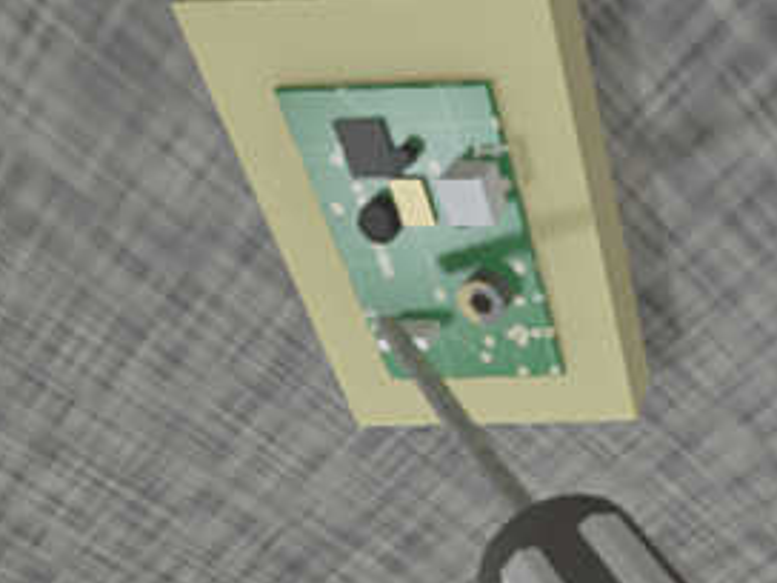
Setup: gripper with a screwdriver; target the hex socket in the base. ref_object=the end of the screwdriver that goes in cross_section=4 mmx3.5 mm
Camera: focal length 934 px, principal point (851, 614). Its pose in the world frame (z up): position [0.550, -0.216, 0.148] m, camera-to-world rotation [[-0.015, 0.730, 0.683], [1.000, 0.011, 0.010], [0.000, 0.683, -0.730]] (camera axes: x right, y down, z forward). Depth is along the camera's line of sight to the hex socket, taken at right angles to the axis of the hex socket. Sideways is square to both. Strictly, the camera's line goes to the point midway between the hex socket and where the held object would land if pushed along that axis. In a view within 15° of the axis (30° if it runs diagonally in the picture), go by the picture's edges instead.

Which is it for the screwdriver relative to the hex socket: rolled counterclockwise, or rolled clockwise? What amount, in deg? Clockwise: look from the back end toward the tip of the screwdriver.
Unclear from this view: probably between 8 deg clockwise and 28 deg counterclockwise. I'd look again from closer, or from another side.

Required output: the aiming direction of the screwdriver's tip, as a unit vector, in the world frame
[0.01, -0.57, -0.82]

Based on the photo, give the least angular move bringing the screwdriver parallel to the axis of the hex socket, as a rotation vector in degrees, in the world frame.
[35, 1, 0]

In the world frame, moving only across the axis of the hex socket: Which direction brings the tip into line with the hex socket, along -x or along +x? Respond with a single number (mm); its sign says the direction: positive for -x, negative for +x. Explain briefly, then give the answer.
Move right ≈ 9.8 mm, along [0.69, 0.72, 0.00]
Move to the far side ≈ -9.3 mm, along [0.72, -0.69, 0.00]
x: 9.8 × 0.69 + -9.3 × 0.72 = 0.1 mm
=> -0.1

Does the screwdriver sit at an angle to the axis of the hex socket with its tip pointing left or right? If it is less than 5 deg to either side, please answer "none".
left

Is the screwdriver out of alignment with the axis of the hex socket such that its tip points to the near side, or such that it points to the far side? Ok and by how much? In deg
far side, 26 deg
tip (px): (387, 324)
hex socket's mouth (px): (480, 303)
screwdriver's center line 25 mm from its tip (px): (430, 383)
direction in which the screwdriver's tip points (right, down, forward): [-0.57, -0.56, 0.60]
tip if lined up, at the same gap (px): (465, 326)
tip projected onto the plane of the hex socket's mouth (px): (405, 302)
